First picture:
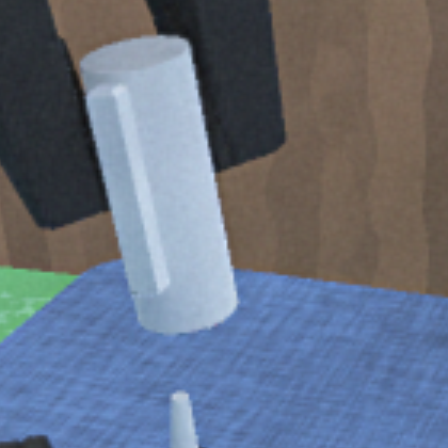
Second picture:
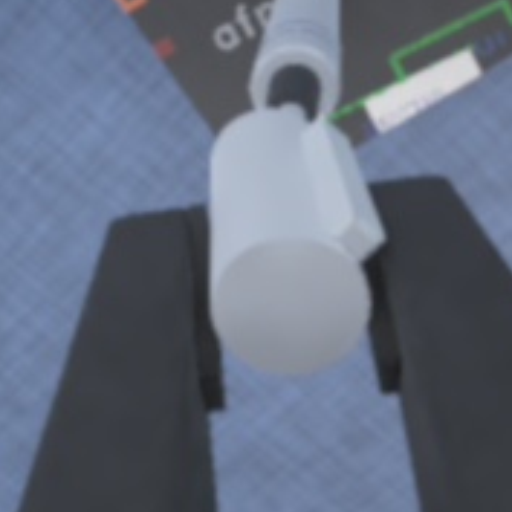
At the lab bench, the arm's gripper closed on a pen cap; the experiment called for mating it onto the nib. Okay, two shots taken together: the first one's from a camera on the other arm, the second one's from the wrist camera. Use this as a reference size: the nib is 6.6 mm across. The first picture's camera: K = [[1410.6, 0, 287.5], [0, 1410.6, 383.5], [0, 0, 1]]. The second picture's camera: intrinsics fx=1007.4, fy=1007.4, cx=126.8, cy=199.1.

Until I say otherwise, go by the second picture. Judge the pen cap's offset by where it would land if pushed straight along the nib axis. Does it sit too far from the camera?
No.
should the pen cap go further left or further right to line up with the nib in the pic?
further right
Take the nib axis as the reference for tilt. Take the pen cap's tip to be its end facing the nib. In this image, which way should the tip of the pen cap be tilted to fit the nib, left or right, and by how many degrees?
Right, 7 degrees
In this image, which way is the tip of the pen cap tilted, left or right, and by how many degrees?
Left, 7 degrees
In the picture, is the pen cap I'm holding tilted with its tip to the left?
Yes
